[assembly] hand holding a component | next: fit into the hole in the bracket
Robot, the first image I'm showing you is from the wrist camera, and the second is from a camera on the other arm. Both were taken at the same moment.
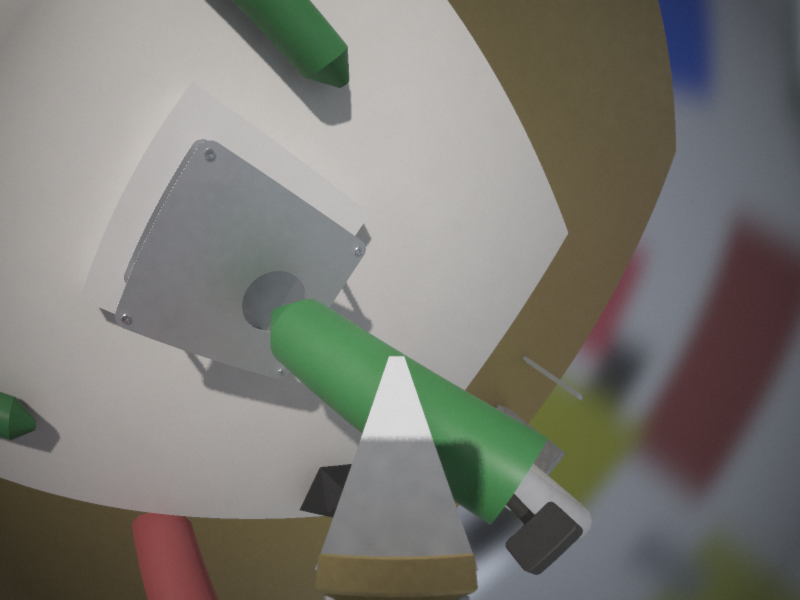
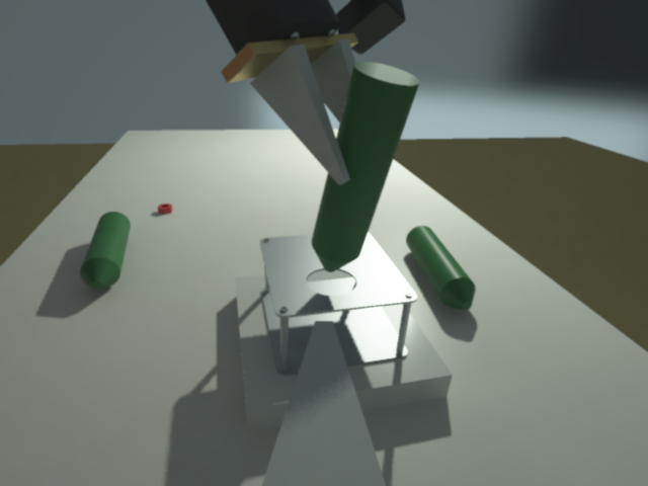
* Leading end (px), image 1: [277, 314]
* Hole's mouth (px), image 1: [274, 302]
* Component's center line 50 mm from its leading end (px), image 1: [348, 368]
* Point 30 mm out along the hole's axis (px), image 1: [295, 333]
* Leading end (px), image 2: [329, 268]
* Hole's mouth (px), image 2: [331, 281]
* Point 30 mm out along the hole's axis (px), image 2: [333, 240]
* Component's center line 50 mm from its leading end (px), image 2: [348, 204]
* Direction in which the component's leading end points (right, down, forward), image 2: [-0.21, 0.77, 0.60]
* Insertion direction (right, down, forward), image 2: [-0.04, 0.89, 0.46]
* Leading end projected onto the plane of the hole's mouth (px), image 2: [328, 280]
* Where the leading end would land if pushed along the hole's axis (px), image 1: [272, 305]
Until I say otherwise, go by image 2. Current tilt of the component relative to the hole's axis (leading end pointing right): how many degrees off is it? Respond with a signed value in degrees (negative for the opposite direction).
-10
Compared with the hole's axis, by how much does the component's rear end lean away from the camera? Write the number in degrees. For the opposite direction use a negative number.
-10
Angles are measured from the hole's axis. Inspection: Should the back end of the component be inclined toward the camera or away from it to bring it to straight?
The back end should be inclined 10° away from the camera.
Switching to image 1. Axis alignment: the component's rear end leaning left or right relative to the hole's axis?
Right
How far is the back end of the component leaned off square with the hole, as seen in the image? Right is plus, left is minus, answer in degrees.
12°
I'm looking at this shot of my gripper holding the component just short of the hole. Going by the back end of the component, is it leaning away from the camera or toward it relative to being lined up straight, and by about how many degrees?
Away from the camera, 7°
